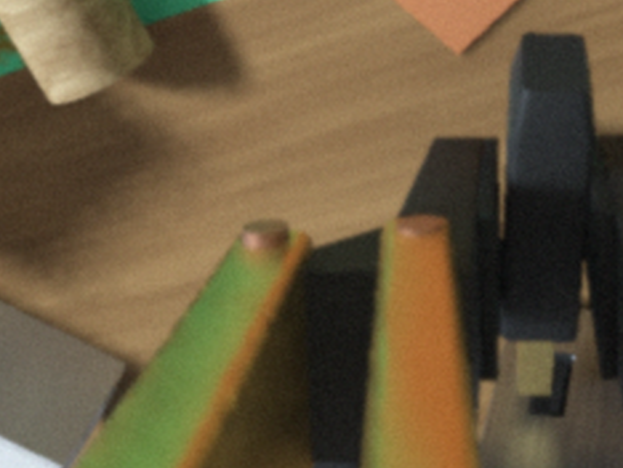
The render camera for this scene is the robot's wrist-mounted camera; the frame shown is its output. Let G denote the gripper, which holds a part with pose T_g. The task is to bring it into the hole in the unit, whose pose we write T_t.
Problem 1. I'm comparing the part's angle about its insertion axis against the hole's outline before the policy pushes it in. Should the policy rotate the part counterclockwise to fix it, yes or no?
No.
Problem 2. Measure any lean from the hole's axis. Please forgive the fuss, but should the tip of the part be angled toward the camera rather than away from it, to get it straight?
Yes
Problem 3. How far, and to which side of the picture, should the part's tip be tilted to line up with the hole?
2° to the right
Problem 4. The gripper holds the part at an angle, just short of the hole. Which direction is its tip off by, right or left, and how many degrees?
Left, 2 degrees
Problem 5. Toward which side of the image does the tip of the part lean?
Left
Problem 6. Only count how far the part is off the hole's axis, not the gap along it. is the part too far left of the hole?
yes
